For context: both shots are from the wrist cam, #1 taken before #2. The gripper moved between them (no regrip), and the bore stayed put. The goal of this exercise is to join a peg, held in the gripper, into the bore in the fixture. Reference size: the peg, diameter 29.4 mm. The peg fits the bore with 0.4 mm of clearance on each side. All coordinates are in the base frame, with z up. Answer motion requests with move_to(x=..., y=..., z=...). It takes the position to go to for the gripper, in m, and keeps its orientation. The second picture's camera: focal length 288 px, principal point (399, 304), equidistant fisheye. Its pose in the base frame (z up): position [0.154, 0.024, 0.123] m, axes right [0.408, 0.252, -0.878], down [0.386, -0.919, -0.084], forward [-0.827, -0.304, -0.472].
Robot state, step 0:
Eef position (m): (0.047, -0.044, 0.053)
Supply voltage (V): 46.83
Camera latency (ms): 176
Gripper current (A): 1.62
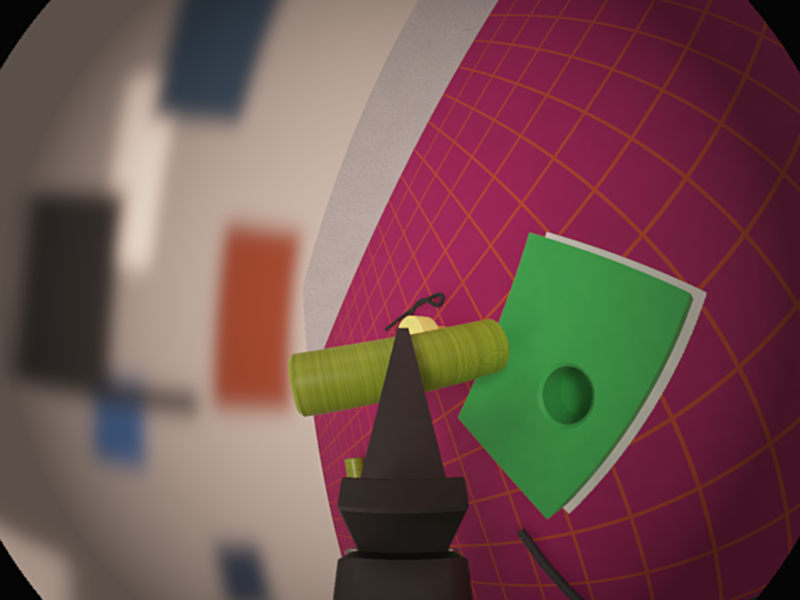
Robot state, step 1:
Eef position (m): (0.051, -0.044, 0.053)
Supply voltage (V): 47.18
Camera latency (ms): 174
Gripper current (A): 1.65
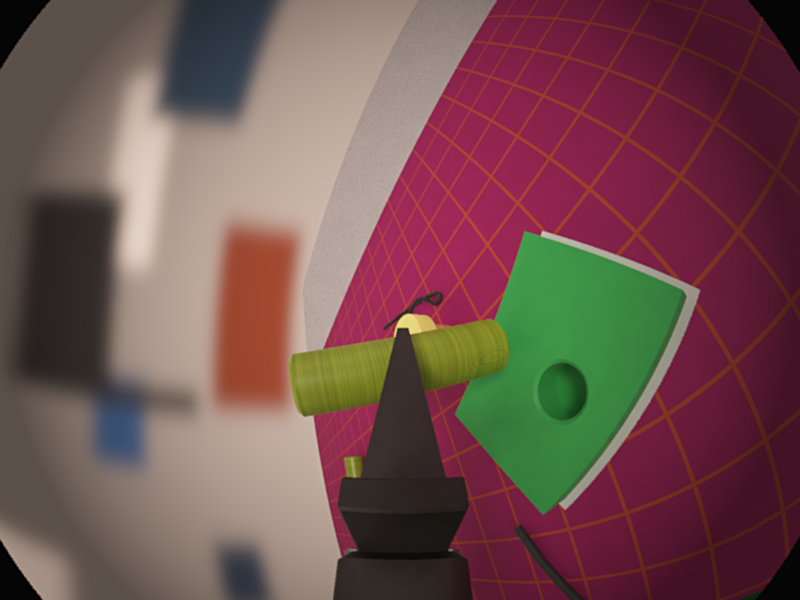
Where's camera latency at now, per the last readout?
174 ms
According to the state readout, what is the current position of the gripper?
(0.051, -0.044, 0.053)
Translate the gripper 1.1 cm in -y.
move_to(x=0.051, y=-0.055, z=0.053)
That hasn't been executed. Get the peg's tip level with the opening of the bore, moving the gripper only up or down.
move_to(x=0.051, y=-0.044, z=0.039)
